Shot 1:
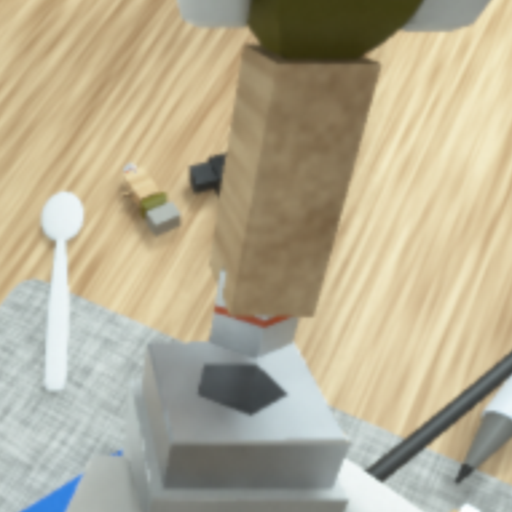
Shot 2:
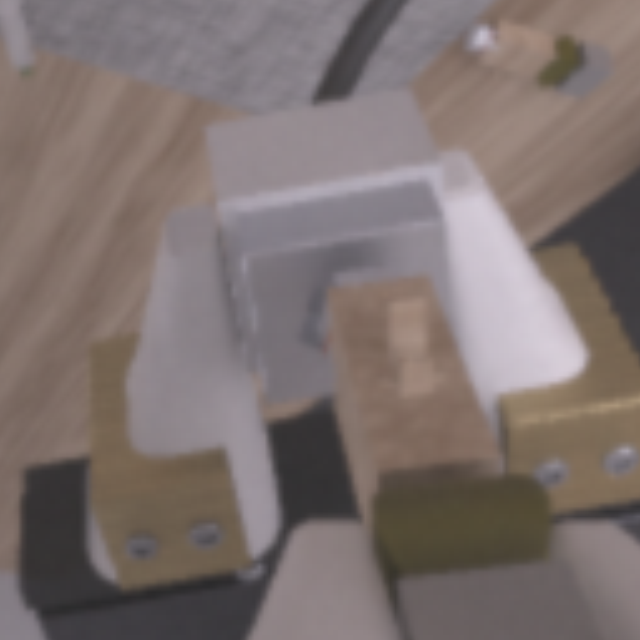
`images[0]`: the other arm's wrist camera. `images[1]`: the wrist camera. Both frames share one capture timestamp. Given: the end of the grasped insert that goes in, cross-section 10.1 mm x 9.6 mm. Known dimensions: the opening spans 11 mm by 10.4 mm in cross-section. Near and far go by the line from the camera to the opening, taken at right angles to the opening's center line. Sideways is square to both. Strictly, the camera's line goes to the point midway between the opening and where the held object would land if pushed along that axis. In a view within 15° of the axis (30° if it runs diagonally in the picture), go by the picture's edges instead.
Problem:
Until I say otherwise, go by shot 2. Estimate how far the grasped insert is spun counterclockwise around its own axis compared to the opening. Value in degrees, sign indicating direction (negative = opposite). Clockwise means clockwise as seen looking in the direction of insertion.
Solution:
-2

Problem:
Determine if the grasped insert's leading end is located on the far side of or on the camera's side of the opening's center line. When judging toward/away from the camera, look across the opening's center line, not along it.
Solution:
camera's side

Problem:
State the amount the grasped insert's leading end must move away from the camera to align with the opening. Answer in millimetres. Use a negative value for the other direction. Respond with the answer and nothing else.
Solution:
4.5

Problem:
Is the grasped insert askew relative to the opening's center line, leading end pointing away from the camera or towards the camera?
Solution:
away
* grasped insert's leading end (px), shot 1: (247, 337)
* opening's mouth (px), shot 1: (239, 385)
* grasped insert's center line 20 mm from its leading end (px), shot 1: (281, 173)
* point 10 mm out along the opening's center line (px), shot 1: (256, 315)
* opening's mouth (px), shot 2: (350, 319)
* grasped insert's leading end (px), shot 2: (367, 303)
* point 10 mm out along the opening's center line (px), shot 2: (367, 383)
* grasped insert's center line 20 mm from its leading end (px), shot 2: (409, 435)
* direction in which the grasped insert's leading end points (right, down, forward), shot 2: [-0.01, -0.60, 0.80]
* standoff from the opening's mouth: 3.9 mm
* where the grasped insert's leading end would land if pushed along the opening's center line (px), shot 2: (360, 280)
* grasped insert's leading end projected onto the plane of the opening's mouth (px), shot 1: (241, 363)
